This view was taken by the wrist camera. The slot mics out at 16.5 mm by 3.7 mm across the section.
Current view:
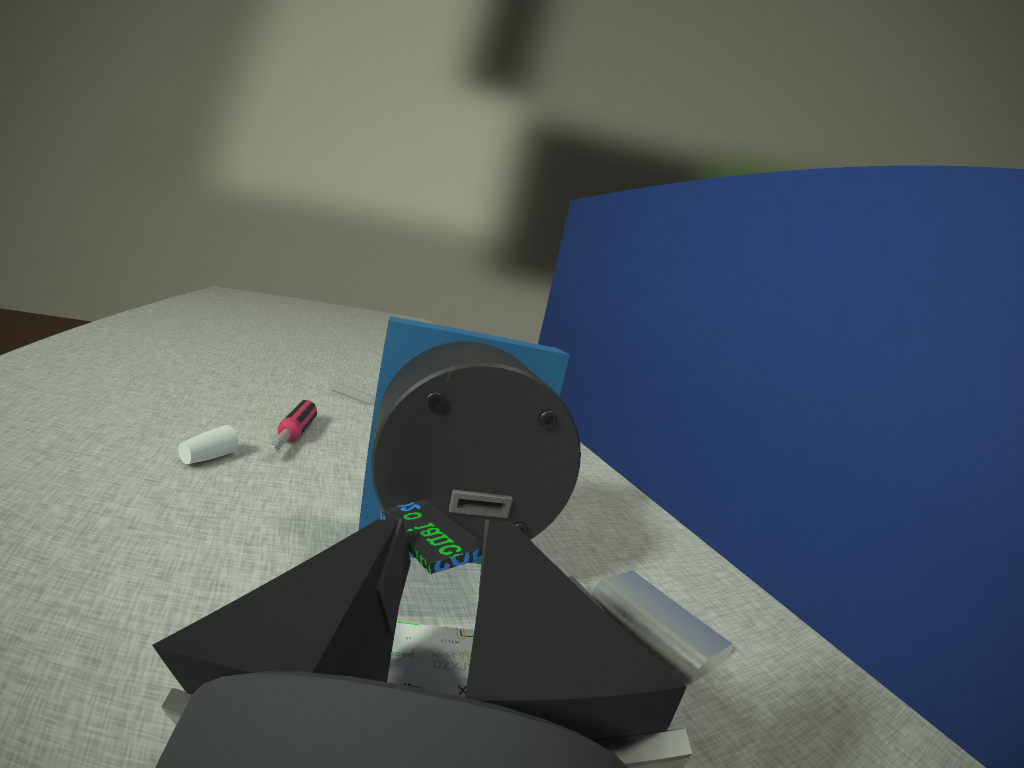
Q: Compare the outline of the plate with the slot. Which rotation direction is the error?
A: Counterclockwise
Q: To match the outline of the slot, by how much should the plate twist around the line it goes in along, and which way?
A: Clockwise, 14.9°.
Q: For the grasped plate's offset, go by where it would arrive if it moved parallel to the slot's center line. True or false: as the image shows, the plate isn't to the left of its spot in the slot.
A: False
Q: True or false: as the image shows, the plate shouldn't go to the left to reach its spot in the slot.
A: True
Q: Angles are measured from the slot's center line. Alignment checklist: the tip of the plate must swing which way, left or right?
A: right
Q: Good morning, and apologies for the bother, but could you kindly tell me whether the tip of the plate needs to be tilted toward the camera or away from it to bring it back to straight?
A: Toward
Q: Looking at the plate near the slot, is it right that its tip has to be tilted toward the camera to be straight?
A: Yes
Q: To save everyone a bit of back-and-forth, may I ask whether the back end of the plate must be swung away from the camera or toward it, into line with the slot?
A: Away
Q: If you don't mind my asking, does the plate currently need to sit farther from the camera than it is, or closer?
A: farther
